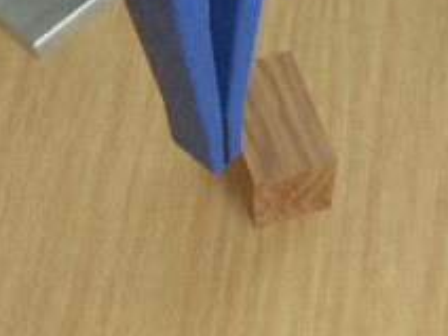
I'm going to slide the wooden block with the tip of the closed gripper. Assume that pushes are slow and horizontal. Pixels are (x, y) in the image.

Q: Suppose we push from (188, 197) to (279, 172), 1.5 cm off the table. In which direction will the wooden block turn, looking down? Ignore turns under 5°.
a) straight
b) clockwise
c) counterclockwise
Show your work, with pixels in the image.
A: In the image, it goes mostly right.
The center of mass is at (272, 140). Projected to the push's height, it's at (272, 145).
The push's line passes below the center of mass.
Pushing right, below the center of mass, turns it counterclockwise.
Answer: c
